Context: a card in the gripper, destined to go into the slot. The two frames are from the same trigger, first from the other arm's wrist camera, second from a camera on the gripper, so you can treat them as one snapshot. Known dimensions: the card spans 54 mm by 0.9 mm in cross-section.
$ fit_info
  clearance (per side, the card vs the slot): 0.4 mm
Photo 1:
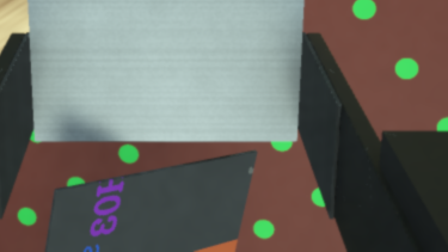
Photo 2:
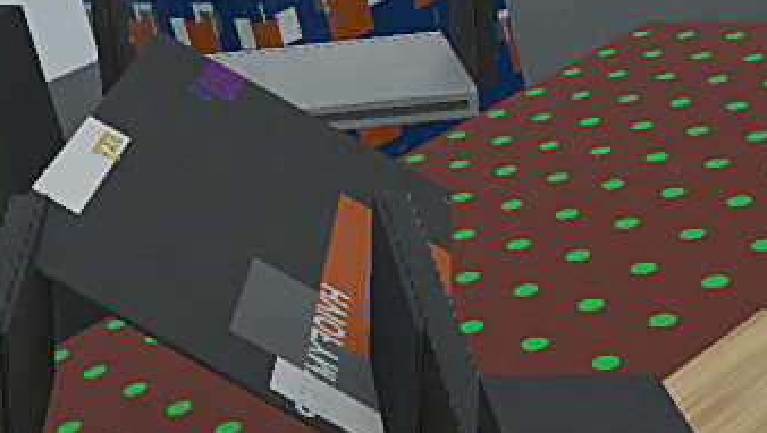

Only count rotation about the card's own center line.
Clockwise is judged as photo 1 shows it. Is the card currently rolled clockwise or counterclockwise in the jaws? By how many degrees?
28° counterclockwise
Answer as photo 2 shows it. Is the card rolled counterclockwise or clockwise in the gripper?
Clockwise
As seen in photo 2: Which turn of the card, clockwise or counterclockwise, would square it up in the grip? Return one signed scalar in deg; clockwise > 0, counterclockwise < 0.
-28
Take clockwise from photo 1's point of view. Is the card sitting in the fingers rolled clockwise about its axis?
No
